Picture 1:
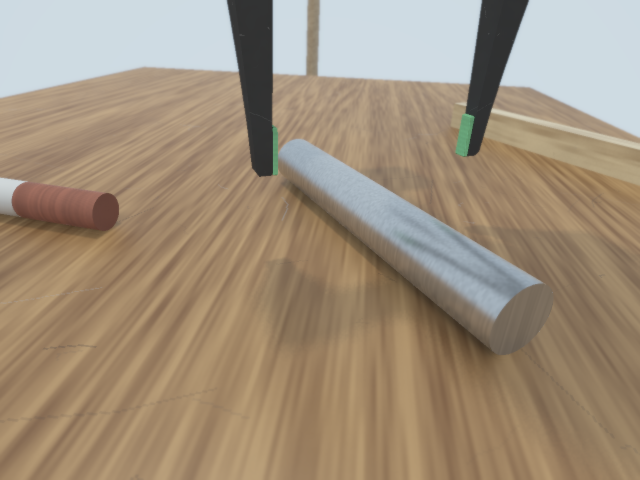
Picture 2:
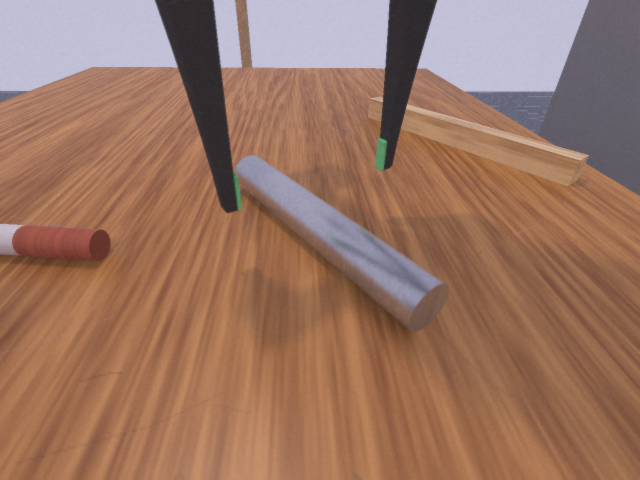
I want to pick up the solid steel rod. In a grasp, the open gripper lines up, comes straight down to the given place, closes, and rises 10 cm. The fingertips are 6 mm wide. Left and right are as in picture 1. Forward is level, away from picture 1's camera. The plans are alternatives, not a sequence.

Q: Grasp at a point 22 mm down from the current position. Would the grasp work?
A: Yes.

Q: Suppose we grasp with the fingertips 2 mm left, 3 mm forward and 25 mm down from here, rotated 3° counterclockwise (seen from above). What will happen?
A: It's held firmly, and lifts cleanly.

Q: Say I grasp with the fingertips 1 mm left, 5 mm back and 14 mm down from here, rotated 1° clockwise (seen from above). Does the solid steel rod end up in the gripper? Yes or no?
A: No

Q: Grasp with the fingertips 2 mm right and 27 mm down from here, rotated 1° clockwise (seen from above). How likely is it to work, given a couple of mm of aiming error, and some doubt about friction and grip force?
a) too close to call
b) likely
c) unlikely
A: b

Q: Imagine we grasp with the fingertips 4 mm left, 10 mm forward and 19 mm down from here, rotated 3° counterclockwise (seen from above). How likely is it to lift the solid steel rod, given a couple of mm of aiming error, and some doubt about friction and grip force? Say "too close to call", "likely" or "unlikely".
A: too close to call

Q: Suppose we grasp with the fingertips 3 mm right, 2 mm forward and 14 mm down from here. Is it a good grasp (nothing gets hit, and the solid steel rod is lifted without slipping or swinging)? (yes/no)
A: no

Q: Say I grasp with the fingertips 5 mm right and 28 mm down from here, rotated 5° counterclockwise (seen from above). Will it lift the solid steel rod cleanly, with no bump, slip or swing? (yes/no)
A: yes

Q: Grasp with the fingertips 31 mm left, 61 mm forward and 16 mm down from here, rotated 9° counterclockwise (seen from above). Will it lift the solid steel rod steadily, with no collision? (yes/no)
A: no

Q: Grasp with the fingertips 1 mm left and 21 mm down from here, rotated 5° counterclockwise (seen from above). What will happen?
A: It's held firmly, and lifts cleanly.
